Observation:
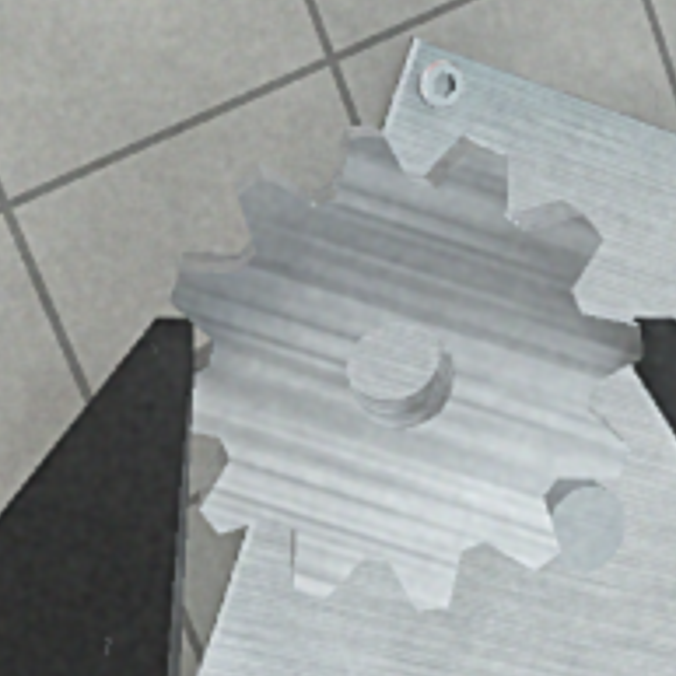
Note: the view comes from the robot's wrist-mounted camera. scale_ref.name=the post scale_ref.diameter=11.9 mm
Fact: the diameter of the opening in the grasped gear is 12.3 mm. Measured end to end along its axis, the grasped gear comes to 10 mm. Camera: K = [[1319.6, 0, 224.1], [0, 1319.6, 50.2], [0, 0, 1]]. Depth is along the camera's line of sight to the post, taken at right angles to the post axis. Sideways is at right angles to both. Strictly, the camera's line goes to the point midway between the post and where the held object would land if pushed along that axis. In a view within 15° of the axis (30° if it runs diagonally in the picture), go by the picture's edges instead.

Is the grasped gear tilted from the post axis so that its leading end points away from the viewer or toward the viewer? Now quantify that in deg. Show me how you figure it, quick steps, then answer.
Leading end at (389, 350)
10 mm back along its center line: (400, 375)
If it were straight, that would be at (423, 375)
The difference has a component of 17.0 px toward the viewer
At about 7.94 px/mm, that's 17.0 / 7.94 = 2.1 mm
Its tail end leans asin(2.1 / 10) = 12° that way, so its leading end points away from the viewer
Answer: 12° away

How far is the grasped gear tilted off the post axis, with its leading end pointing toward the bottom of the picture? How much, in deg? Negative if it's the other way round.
-9

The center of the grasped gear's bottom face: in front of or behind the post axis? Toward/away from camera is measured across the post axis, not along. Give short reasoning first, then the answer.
Leading end at (389, 350), post at (586, 529)
Gap along the axis ≈ 7.5 mm
Pushed straight on, it lands at (366, 332)
Its miss has a component of 293.6 px toward the viewer
Scale that way ≈ 6.77 px/mm
Offset = 293.6 / 6.77 = 43.4 mm
Answer: in front

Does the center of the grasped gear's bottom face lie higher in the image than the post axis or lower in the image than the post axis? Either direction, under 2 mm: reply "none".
higher

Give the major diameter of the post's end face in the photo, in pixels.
89

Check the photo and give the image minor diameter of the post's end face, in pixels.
75

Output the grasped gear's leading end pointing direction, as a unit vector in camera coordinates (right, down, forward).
[0.00, -0.07, 1.00]

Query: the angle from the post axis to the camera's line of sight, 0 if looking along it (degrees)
38

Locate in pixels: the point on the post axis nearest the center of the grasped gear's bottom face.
(617, 553)

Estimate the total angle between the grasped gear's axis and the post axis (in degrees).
15
